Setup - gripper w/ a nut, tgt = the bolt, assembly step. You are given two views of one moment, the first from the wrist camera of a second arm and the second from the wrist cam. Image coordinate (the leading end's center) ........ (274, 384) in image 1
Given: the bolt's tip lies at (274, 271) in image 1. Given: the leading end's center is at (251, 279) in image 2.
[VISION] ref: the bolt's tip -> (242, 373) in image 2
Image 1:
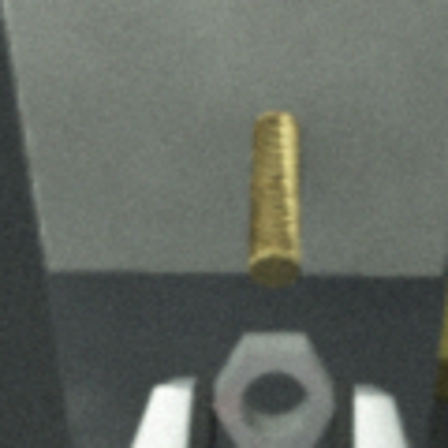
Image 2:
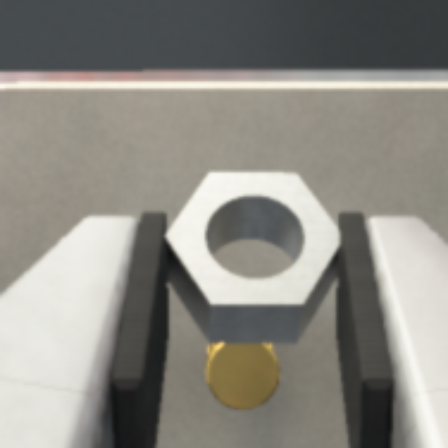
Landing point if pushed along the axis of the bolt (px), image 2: (245, 272)
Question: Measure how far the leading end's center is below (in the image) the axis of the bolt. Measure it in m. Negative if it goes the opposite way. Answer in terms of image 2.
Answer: -0.0104
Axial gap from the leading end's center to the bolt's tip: 0.0273 m
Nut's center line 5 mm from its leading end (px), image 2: (253, 248)
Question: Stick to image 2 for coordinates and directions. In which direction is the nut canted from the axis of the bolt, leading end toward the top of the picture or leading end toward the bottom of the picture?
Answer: Down
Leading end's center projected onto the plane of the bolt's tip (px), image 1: (277, 221)
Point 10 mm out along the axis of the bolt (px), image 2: (244, 382)
